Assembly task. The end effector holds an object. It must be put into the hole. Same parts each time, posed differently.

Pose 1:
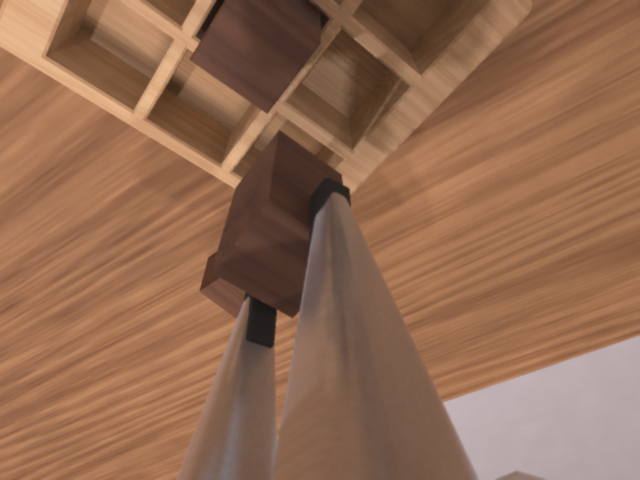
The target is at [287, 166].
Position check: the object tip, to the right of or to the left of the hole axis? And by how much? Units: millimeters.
1 mm right
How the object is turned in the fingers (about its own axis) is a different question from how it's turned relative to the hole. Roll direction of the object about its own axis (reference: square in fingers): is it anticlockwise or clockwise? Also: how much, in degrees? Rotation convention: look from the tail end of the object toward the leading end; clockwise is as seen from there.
5 deg clockwise
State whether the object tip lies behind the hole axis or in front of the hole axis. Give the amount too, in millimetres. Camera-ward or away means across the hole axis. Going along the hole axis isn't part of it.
4 mm in front
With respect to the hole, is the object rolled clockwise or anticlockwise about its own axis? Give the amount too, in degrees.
0 deg
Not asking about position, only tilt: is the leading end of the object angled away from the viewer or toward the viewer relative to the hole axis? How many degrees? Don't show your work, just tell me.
7 deg away

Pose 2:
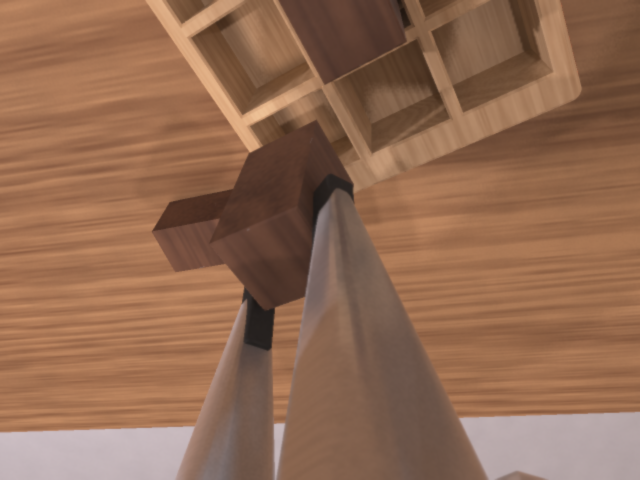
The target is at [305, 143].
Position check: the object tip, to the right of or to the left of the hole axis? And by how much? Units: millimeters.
1 mm right
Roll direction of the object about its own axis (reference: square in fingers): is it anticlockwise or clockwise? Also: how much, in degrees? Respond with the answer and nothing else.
28 deg clockwise
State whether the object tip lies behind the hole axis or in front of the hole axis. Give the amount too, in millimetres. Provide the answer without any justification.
0 mm
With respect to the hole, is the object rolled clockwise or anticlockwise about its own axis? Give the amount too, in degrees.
0 deg
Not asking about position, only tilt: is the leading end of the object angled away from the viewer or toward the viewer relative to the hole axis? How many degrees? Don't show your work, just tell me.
0 deg

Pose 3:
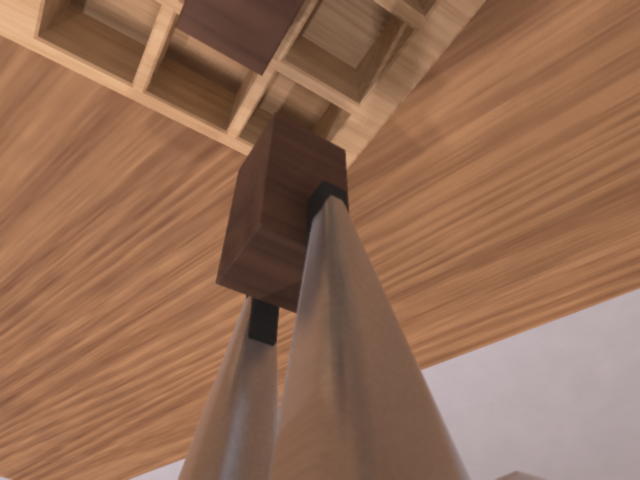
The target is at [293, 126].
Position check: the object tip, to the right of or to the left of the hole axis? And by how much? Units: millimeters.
0 mm
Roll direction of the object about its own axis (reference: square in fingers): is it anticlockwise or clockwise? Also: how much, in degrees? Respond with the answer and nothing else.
0 deg
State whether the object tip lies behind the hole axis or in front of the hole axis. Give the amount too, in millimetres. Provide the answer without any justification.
0 mm
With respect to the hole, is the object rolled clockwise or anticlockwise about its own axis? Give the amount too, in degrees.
0 deg
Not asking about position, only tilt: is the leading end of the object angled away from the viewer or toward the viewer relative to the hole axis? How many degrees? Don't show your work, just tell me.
0 deg

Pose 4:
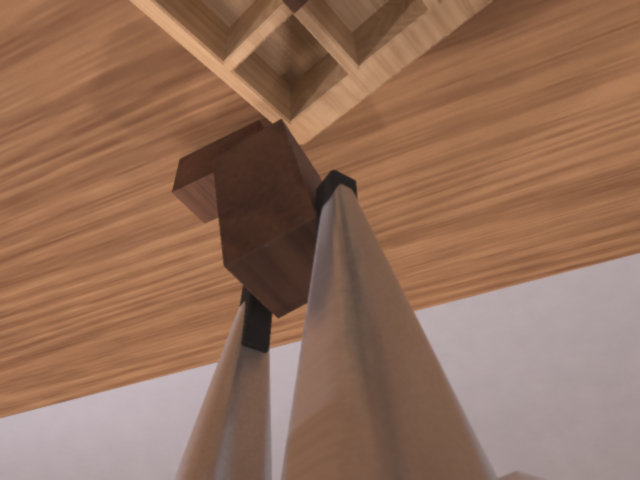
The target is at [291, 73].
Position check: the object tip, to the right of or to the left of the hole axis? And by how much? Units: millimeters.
8 mm left
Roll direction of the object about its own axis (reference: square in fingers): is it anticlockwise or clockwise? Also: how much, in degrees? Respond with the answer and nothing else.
31 deg clockwise
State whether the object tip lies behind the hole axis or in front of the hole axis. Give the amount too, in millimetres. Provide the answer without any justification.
13 mm behind
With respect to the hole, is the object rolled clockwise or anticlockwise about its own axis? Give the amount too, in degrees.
15 deg clockwise
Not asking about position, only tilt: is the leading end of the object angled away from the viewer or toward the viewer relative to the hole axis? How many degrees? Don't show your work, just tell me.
8 deg away

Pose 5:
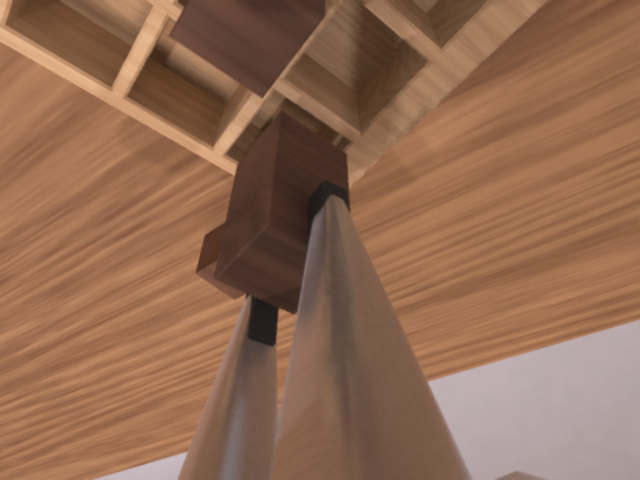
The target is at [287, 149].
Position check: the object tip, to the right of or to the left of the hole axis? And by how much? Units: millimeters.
2 mm right
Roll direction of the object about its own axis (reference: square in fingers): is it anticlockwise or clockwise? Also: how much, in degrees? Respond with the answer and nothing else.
6 deg clockwise
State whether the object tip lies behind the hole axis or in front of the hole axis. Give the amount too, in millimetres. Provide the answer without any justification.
1 mm behind
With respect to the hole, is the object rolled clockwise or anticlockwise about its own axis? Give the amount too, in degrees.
0 deg
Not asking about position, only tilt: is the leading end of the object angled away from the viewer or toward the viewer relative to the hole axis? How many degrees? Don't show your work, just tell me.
0 deg

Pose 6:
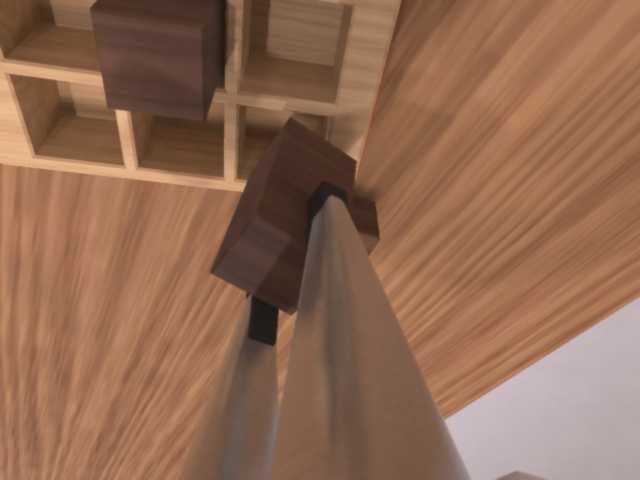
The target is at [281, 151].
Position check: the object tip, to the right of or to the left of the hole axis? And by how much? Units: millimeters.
7 mm right
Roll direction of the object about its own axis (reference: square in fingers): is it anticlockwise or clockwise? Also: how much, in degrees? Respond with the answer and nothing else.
2 deg clockwise
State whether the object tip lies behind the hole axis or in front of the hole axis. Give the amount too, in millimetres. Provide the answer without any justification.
1 mm behind
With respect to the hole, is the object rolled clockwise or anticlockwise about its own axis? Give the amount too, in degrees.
25 deg clockwise
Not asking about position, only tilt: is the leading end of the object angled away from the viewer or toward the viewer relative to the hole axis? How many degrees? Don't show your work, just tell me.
4 deg away

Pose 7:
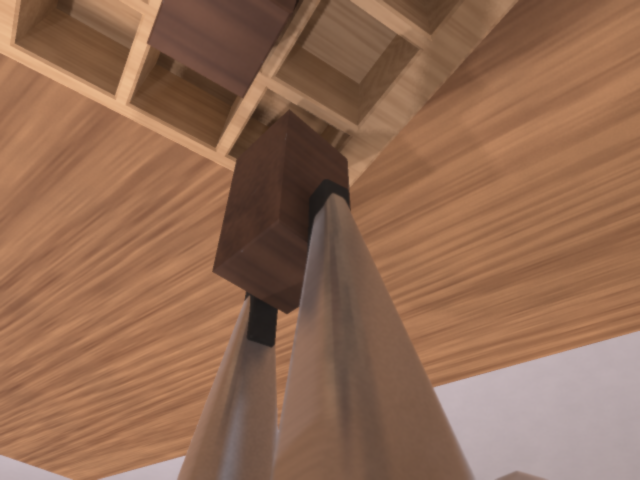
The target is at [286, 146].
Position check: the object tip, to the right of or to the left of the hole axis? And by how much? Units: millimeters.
3 mm right
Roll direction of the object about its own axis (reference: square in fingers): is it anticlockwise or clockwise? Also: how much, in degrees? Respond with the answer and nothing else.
13 deg clockwise
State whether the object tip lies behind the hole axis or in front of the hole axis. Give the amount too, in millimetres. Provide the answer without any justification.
1 mm behind
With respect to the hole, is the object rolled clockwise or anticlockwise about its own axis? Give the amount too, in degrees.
13 deg clockwise
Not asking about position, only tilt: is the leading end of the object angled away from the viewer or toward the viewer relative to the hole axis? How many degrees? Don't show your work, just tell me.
2 deg away

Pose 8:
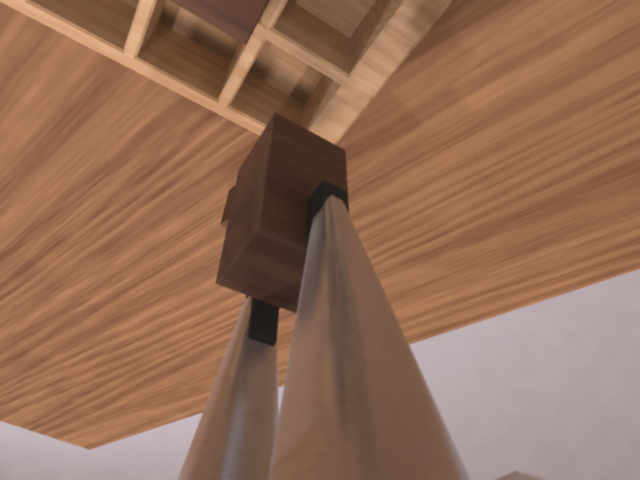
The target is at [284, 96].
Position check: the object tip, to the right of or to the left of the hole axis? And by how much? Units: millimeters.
6 mm right
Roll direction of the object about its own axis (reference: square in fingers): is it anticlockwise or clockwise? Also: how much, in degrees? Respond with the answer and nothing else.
0 deg
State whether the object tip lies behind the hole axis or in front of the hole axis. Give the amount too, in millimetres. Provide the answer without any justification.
5 mm behind
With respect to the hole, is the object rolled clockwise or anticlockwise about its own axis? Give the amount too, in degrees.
0 deg
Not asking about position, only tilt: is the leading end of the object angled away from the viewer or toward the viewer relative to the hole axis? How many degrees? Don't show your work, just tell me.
4 deg away
